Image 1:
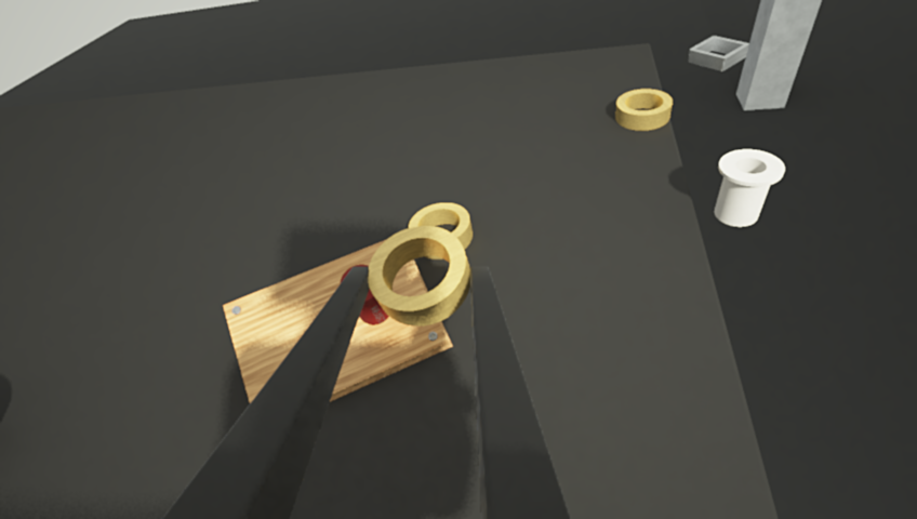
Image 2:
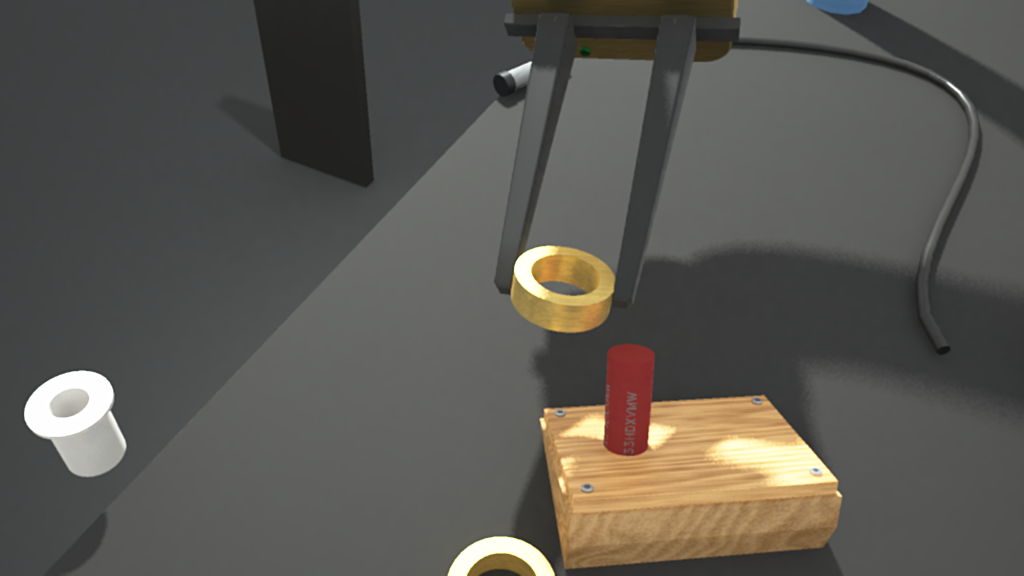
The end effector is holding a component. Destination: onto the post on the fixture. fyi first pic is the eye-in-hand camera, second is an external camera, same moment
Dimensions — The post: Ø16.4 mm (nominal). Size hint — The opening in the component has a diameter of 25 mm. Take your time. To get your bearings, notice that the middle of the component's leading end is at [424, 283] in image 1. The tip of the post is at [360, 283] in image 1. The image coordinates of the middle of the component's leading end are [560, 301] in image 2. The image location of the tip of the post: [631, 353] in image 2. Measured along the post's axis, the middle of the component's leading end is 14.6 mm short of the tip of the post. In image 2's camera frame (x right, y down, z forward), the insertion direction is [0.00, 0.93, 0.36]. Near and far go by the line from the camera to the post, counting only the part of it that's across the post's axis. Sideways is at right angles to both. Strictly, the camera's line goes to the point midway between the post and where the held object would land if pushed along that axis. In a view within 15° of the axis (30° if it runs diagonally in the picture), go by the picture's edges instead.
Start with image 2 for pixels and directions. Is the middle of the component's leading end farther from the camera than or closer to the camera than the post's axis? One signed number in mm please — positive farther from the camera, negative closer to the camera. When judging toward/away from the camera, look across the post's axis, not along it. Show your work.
Image 2: leading end at [560, 301], post at [631, 353]
Image 1: leading end at [424, 283], post at [360, 283]
Let g be the gap along the axis, d the offset away from image 2's camera, and s the offset to the right in image 2
s ≈ -25.9 mm
In image 2 it looks 17.1 mm out along the axis: 0.9 g + 0.43 d + 0.02 s = 17.1
In image 1 it looks -11.8 mm out along the axis: 0.39 g - 0.86 d + 0.33 s = -11.8
Solving: g = 14.6 mm, d = 10.4 mm
So: 10.4

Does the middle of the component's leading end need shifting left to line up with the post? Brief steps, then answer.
Leading end at [560, 301], post at [631, 353]
Gap along the axis ≈ 14.6 mm
Pushed straight on, it lands at [559, 338]
Its miss has a component of 72.5 px left
Scale that way ≈ 2.8 px/mm
Offset = 72.5 / 2.8 = 25.9 mm
So: no

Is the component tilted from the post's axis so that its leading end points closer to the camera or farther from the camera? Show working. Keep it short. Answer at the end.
Leading end at [560, 301]
10 mm back along its center line: [564, 278]
If it were straight, that would be at [560, 275]
The difference has a component of 2.3 px closer to the camera
At about 0.98 px/mm, that's 2.3 / 0.98 = 2.3 mm
Its rear end leans asin(2.3 / 10) = 13° that way, so its leading end points farther from the camera
So: farther

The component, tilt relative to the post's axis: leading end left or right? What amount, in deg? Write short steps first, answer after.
Leading end at [560, 301]
10 mm back along its center line: [564, 278]
If it were straight, that would be at [560, 275]
The difference has a component of 4.3 px right
At about 2.82 px/mm, that's 4.3 / 2.82 = 1.5 mm
Its rear end leans asin(1.5 / 10) = 9° that way, so its leading end points left
So: left, 9°
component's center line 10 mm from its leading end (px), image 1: [417, 268]
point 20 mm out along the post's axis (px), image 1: [349, 264]
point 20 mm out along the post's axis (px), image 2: [634, 301]
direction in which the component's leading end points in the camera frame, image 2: [-0.13, 0.80, 0.58]
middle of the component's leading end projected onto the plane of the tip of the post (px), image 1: [426, 295]

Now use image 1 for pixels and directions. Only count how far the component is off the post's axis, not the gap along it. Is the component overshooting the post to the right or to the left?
right

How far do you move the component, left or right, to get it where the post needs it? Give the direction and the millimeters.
23.1 mm left
